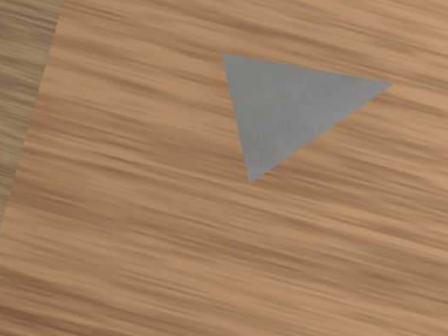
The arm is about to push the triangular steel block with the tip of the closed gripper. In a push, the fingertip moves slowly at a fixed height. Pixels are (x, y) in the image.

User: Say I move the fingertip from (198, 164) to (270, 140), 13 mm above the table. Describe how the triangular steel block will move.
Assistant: It slides, and turns counterclockwise by about 20° (seen from above).
